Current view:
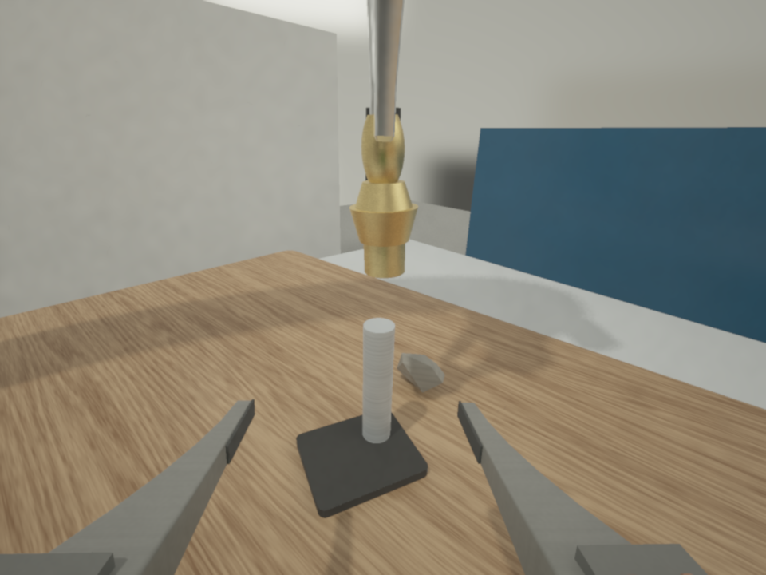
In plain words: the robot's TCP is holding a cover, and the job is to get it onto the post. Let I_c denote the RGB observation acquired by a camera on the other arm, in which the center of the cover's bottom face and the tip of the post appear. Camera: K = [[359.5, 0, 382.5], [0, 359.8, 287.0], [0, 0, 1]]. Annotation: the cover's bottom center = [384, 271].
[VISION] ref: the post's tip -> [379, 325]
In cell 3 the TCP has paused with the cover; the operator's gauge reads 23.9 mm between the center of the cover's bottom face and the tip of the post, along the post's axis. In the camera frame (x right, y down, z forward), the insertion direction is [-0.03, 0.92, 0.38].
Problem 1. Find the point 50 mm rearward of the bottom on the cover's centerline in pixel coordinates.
[383, 159]
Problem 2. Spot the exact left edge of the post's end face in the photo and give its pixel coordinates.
[363, 324]
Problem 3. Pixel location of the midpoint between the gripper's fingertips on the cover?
[380, 140]
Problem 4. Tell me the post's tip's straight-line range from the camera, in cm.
17.2 cm
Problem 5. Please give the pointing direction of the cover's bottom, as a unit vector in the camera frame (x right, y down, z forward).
[0.01, 0.92, 0.38]
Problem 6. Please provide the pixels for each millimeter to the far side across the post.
1.0
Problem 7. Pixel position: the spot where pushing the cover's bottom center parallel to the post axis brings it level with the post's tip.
[383, 316]
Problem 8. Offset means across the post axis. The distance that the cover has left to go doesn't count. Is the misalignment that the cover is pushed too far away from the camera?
Yes
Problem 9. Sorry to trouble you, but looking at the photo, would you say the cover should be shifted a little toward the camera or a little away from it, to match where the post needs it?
toward
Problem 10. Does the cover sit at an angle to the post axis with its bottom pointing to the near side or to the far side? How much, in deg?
Far side, 0.1°
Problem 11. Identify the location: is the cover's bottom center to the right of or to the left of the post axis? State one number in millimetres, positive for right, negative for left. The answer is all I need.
1.9
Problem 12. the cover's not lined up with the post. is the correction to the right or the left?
to the left
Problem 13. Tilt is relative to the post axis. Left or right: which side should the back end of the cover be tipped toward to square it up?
Right
